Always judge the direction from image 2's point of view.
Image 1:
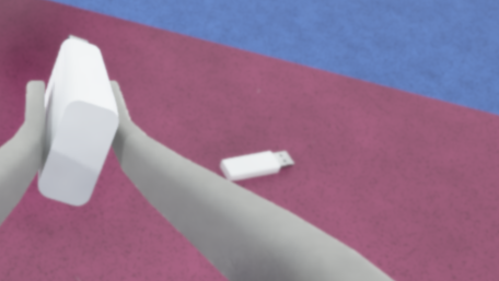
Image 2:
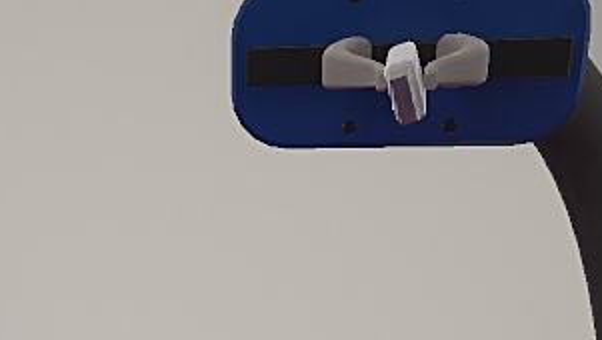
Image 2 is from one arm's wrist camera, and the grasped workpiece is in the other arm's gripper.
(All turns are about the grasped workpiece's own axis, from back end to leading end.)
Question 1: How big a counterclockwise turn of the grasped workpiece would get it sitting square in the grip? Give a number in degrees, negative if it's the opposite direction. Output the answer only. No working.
-18

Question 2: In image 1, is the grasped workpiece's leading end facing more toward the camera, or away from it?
Away

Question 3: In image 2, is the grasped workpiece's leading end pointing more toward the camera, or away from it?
Toward
